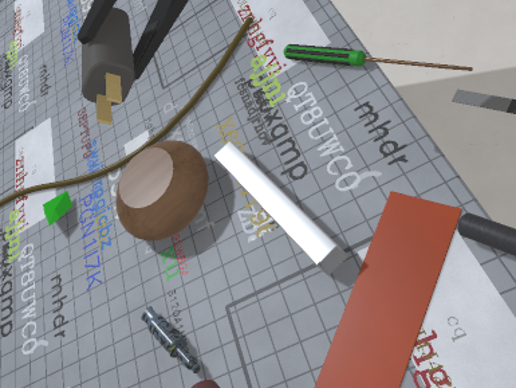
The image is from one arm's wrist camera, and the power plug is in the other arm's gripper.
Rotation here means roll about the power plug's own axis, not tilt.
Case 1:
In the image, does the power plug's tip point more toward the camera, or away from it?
toward
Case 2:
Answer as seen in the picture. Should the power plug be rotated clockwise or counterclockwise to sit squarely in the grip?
clockwise
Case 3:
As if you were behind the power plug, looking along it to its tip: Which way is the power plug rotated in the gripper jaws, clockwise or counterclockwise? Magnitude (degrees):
27.3° clockwise
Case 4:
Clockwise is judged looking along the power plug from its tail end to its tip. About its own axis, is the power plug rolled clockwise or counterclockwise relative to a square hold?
clockwise
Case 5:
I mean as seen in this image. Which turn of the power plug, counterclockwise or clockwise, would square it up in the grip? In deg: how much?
27.3° clockwise
